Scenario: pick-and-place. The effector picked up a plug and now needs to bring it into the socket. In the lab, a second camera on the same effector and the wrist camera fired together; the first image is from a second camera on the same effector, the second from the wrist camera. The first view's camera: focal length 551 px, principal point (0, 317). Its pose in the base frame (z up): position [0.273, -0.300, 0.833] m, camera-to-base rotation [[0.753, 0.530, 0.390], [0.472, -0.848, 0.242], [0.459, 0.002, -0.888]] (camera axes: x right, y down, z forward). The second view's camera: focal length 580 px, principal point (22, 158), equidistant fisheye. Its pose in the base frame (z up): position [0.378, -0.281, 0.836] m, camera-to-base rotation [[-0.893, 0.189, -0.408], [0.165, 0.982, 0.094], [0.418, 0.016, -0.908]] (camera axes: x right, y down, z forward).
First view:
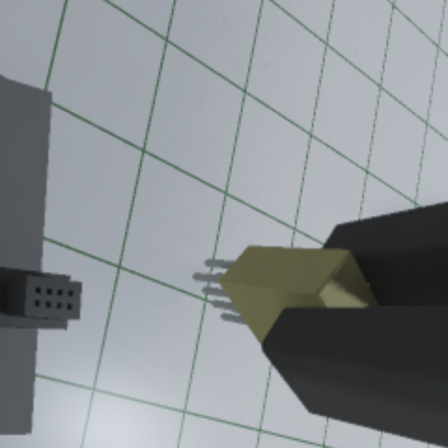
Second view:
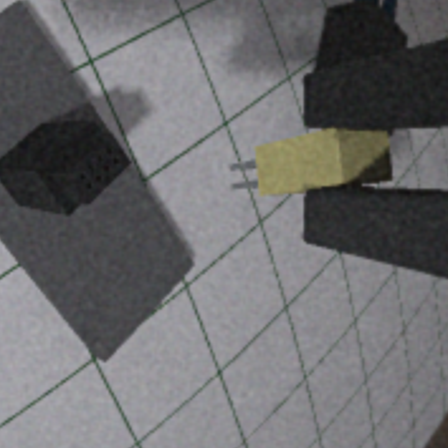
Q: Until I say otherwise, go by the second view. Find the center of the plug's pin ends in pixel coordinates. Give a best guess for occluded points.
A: (252, 176)

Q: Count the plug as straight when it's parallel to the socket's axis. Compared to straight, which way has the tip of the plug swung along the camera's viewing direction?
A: Away from the camera

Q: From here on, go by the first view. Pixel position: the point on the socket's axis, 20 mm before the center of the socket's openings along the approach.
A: (121, 294)

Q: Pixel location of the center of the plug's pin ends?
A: (214, 289)

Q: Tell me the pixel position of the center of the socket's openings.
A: (54, 298)

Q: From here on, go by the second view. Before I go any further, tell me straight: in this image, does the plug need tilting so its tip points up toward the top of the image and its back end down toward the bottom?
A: Yes

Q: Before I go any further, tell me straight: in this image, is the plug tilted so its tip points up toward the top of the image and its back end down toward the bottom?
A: No

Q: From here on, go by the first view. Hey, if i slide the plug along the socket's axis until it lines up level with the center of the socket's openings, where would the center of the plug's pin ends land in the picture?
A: (54, 298)

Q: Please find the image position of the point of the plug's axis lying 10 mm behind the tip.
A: (278, 299)

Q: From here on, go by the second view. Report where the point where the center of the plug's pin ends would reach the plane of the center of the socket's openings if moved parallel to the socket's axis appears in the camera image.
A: (100, 168)

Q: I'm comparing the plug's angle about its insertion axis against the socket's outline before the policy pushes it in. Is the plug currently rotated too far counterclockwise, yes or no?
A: No.

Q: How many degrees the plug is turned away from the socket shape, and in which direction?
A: 39° clockwise

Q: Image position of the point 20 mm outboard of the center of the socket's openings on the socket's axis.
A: (166, 172)

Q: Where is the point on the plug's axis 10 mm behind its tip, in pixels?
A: (307, 166)

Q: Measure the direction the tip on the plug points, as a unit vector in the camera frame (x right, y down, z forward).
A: [-0.37, 0.15, 0.92]

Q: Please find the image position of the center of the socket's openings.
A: (100, 168)
